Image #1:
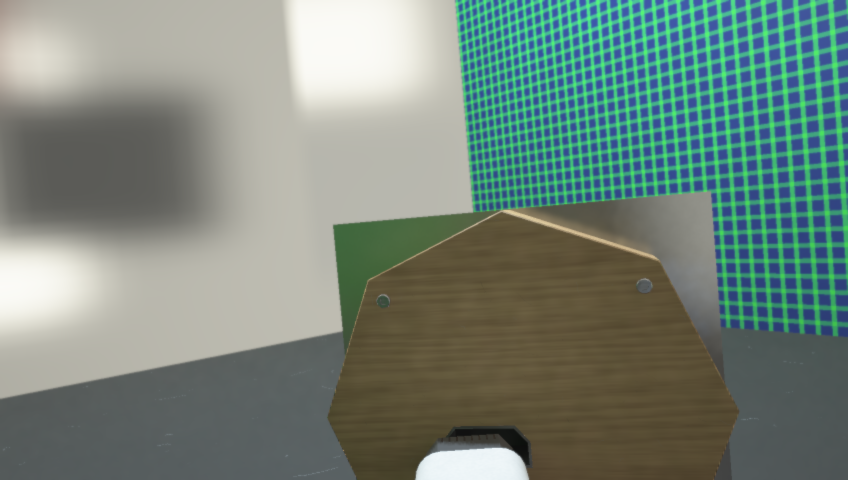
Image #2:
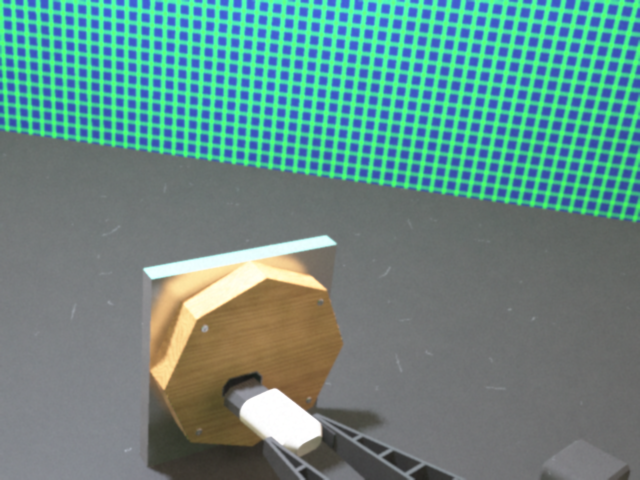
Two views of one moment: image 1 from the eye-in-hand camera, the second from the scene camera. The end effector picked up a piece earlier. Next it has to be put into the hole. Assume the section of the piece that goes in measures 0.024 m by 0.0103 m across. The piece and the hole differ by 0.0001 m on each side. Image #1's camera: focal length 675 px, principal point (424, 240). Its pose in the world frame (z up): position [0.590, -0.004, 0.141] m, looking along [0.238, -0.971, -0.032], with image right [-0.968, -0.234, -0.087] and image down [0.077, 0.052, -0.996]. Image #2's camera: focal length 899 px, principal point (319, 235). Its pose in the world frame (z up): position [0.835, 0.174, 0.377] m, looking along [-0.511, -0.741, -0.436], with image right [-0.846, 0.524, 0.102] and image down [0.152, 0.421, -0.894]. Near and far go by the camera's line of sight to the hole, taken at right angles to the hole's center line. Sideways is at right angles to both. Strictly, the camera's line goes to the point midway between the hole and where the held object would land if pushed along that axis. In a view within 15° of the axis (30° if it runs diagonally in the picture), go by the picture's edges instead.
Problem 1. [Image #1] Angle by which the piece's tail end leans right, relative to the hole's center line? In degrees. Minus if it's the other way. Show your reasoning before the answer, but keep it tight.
Tip at (469, 453)
10 mm back along its center line: (470, 467)
If it were straight, that would be at (462, 467)
The difference has a component of 7.1 px right
At about 3.85 px/mm, that's 7.1 / 3.85 = 1.8 mm
Its tail end leans asin(1.8 / 10) = 10° that way, so its tip points left
=> 10
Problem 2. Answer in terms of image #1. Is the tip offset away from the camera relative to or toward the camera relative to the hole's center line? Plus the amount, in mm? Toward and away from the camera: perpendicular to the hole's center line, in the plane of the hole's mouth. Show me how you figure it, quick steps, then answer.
Image #1: tip at (469, 453), hole at (485, 446)
Image #2: tip at (240, 390), hole at (242, 383)
Let g be the gap along the axis, d the offset away from image #1's camera, and s the offset to the right in image #1
s ≈ -3.4 mm
In image #1 it looks 3.6 mm out along the axis: 0.37 g + 0.93 d + 0.02 s = 3.6
In image #2 it looks 2.3 mm out along the axis: 0.71 g + 0.32 d + 0.63 s = 2.3
Solving: g = 5.5 mm, d = 1.8 mm
=> 1.8 mm away
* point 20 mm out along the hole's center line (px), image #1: (474, 473)
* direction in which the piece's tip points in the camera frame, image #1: [0.04, -0.06, 1.00]
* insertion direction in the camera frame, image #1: [0.23, -0.05, 0.97]
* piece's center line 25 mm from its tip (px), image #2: (269, 413)
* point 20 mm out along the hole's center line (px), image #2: (259, 402)
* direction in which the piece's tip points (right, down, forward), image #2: [-0.68, -0.40, 0.62]
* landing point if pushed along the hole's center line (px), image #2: (236, 384)
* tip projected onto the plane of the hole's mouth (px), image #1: (472, 447)
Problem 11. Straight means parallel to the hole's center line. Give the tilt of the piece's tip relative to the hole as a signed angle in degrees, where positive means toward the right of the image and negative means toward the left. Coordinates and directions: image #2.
-9°
